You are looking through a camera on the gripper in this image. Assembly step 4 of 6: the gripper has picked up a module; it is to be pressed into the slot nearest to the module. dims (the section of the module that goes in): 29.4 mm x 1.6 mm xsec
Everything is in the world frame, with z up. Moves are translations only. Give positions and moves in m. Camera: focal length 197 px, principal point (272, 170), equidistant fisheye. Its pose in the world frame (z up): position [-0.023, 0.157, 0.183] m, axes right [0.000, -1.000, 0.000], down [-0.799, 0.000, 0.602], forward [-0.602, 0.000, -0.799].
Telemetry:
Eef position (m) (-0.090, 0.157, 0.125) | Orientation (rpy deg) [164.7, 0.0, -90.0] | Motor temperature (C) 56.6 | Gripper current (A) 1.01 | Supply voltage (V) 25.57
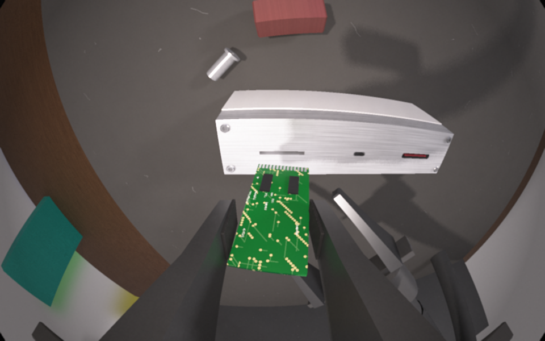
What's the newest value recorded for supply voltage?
25.57 V
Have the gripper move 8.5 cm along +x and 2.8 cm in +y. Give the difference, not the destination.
(0.085, 0.028, 0.000)
